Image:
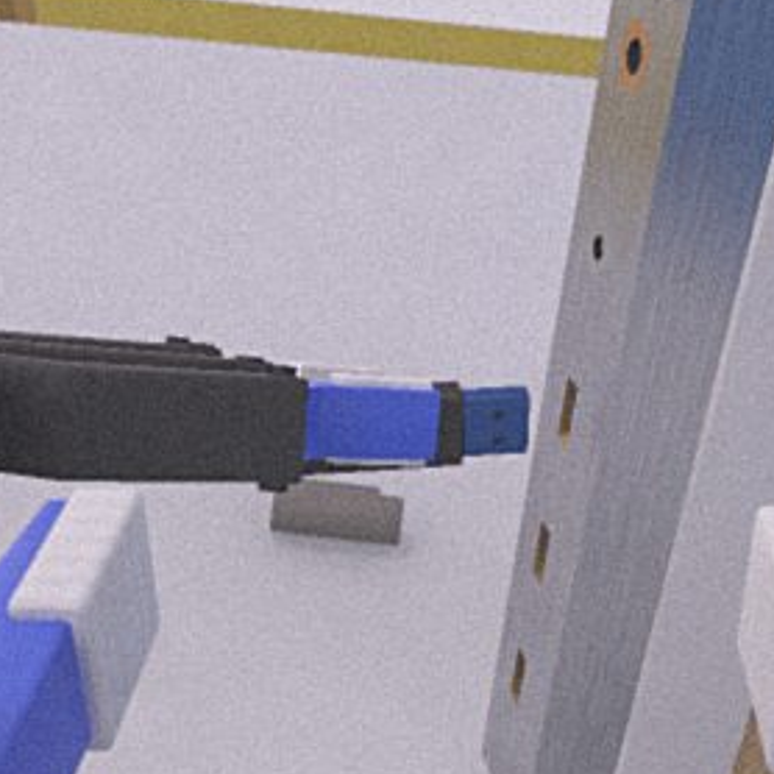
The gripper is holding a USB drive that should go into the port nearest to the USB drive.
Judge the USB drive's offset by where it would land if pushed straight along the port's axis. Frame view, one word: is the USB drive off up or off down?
down
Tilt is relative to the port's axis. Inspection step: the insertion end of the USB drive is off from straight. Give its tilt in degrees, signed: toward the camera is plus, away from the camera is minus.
11.0°
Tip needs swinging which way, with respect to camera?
Away from the camera.
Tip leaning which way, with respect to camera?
Toward the camera.
